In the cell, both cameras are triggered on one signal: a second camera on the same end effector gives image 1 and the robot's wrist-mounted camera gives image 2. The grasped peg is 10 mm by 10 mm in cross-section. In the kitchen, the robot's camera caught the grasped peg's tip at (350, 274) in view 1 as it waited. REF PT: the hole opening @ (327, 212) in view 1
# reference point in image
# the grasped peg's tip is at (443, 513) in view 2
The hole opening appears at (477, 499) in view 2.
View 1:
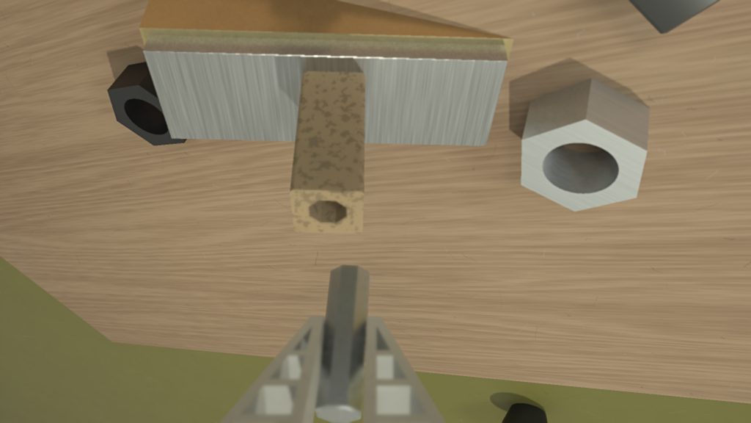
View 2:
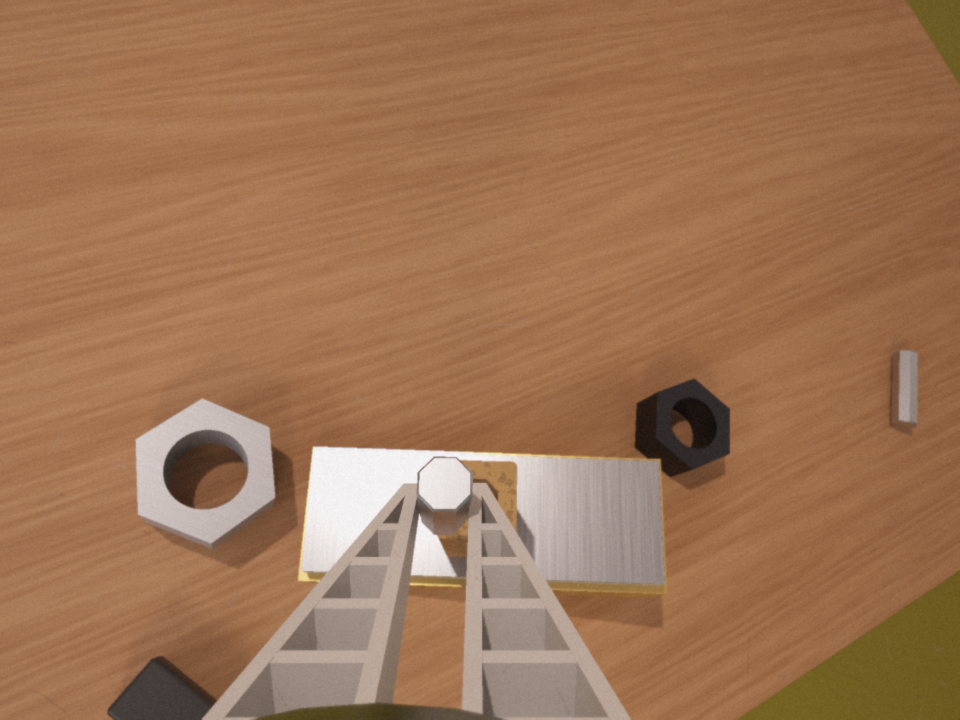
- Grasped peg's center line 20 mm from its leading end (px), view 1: (344, 347)
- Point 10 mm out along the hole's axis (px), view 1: (326, 241)
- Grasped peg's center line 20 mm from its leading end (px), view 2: (444, 498)
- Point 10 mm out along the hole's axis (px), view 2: (477, 492)
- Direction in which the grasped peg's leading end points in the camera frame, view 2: [-0.05, 0.34, 0.94]
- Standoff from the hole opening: 25.0 mm
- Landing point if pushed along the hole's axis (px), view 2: (448, 527)
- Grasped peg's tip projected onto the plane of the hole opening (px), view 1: (352, 197)
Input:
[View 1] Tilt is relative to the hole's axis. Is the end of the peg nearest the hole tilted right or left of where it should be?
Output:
right
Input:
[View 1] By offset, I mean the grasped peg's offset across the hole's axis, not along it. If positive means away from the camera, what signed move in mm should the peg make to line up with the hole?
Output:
+7.8 mm
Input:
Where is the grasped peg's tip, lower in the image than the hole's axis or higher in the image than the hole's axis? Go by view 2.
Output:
Lower
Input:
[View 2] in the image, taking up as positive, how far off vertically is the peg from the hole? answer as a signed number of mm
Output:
-7.3 mm
